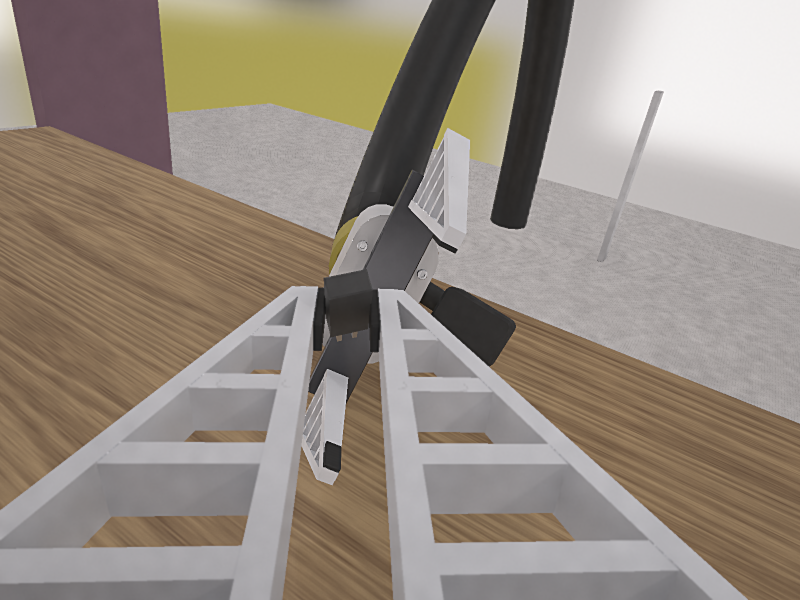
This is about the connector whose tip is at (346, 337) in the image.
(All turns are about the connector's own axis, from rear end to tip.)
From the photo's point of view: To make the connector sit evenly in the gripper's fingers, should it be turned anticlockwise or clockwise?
clockwise
